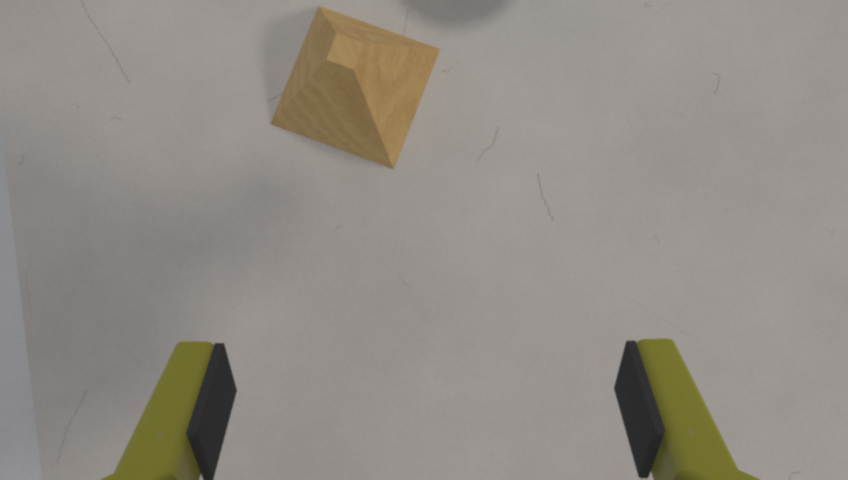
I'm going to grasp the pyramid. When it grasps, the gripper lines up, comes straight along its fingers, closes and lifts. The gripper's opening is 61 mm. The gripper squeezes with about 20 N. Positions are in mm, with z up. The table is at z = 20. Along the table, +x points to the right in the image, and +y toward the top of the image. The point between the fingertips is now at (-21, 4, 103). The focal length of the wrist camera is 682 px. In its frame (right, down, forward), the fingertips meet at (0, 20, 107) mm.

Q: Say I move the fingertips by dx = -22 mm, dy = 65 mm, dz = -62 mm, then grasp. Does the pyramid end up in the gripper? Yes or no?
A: No

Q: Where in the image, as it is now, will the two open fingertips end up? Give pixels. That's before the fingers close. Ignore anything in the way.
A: (223, 92) and (459, 91)

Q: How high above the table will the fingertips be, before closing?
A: 21 mm
